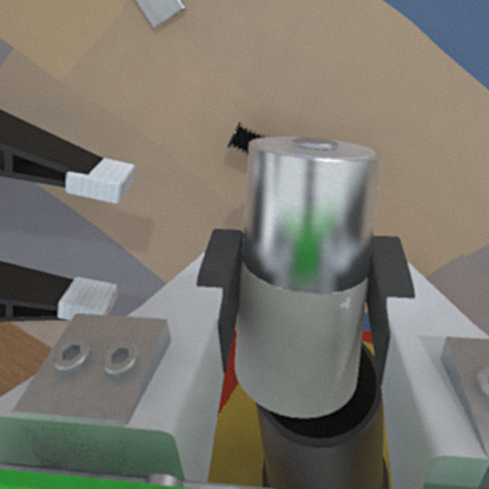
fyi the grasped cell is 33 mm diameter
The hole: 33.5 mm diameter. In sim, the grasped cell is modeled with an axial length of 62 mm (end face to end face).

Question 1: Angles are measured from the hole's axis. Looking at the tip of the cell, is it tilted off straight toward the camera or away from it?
Toward
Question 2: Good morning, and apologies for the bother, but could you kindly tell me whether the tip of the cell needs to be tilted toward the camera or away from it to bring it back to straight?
Away
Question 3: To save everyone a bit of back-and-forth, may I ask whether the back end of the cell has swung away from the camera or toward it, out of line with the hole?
Away
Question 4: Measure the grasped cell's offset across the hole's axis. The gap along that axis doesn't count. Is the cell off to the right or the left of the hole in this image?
The left
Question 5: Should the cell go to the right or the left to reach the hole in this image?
The right
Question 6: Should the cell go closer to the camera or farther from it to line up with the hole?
Farther
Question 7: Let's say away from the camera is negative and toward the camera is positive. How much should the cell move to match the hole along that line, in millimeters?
-3.5 mm
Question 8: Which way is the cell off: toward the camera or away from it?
Toward the camera, 3.5 mm.
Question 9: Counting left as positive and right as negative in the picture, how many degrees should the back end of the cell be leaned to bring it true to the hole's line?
9.3°
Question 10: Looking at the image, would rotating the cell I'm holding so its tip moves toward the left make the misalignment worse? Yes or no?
Yes
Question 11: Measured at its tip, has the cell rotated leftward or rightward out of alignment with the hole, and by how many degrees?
Leftward, 9.3°
